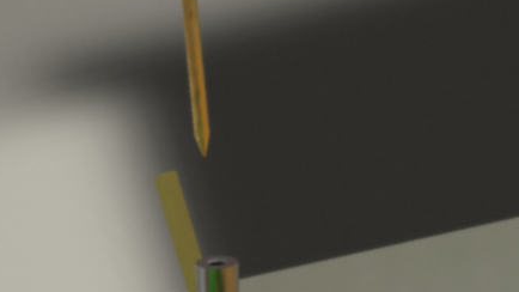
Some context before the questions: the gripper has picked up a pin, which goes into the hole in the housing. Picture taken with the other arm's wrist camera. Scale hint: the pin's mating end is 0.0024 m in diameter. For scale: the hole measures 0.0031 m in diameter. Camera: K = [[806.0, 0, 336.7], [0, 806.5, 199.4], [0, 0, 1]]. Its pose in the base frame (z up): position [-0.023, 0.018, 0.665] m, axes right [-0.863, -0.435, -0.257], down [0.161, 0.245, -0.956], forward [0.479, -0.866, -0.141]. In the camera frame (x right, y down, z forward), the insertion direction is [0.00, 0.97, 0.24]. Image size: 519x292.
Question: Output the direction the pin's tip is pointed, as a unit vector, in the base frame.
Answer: [0.21, 0.03, -0.98]
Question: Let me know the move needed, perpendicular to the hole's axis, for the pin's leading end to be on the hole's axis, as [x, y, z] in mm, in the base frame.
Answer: [0.6, -3.3, 0.1]
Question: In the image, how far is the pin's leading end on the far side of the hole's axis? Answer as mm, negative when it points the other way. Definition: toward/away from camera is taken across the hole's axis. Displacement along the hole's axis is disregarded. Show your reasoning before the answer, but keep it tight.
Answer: Tip at [204, 156], hole at [216, 262]
Gap along the axis ≈ 19.0 mm
Pushed straight in, it lands at [208, 268]
Its miss has a component of 5.6 px nearer to the camera
Scale that way ≈ 1.86 px/mm
Offset = 5.6 / 1.86 = 3.0 mm
=> -3.0
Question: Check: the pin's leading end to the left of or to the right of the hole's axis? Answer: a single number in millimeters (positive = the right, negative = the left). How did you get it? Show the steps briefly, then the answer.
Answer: Tip at [204, 156], hole at [216, 262]
Gap along the axis ≈ 19.0 mm
Pushed straight in, it lands at [208, 268]
Its miss has a component of 8.5 px to the left
Scale that way ≈ 5.98 px/mm
Offset = 8.5 / 5.98 = 1.4 mm
=> -1.4
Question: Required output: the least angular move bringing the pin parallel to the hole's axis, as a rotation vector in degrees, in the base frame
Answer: [0, -4, 0]
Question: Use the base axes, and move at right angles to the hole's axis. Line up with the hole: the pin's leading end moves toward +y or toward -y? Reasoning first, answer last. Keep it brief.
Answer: Move to the right ≈ 1.4 mm, along [-0.78, -0.57, -0.24]
Move further from the camera ≈ 3.0 mm, along [0.56, -0.82, 0.13]
y: 1.4 × -0.57 + 3.0 × -0.82 = -3.3 mm
=> -y
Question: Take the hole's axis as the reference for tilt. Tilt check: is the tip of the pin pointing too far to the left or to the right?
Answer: right
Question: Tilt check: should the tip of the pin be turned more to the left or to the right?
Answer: left
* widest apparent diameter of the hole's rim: 18 px
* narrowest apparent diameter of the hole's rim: 6 px
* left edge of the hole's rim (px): [207, 262]
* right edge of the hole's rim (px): [225, 261]
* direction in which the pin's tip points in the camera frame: [0.06, 0.98, 0.21]
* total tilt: 4 degrees
